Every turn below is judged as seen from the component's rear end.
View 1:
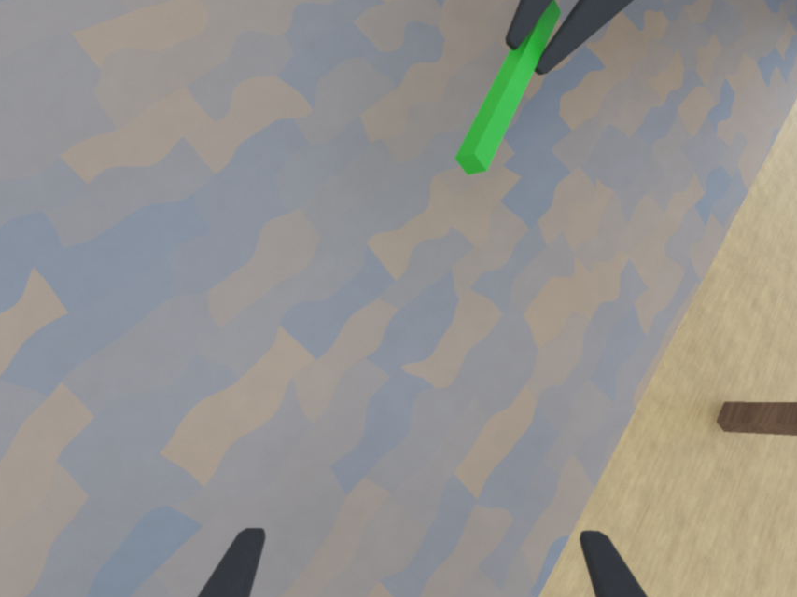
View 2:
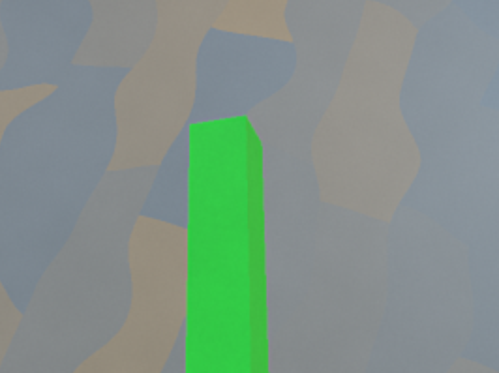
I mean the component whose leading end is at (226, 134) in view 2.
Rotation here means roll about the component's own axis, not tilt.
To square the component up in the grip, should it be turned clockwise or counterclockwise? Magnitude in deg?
clockwise, 17.3°

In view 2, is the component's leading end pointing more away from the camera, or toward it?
away

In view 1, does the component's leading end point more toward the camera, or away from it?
toward

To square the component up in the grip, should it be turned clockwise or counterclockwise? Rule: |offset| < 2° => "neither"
clockwise
